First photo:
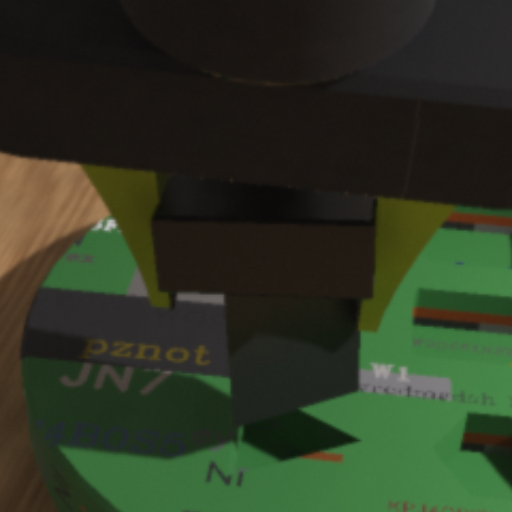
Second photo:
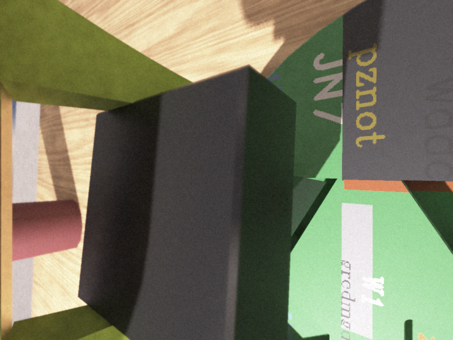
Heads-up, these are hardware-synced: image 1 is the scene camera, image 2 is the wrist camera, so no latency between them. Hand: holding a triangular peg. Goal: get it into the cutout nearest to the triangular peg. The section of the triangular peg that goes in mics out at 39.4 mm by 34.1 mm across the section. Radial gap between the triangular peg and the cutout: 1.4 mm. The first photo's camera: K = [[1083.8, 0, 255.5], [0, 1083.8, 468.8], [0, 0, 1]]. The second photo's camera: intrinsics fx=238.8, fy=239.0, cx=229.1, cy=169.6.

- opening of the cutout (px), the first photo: [278, 431]
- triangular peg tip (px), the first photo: [281, 387]
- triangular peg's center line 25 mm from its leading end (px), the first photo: [278, 316]
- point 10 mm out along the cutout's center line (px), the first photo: [280, 406]
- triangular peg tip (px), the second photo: [279, 206]
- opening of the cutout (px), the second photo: [290, 203]
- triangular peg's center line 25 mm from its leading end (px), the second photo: [248, 207]
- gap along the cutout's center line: 15.4 mm
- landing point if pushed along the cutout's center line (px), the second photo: [293, 203]
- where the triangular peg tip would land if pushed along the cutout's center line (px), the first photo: [278, 427]

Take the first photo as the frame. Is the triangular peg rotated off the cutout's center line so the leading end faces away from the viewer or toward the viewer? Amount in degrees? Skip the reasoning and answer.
toward, 1°

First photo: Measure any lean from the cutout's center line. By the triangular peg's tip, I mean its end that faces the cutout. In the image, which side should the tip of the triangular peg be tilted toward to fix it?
Left

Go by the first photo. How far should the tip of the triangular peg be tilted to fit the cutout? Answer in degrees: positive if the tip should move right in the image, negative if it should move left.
-4°

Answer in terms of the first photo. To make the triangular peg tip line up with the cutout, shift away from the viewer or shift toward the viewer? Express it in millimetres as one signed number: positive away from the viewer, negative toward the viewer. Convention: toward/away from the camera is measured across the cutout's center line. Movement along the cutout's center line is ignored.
-1.8
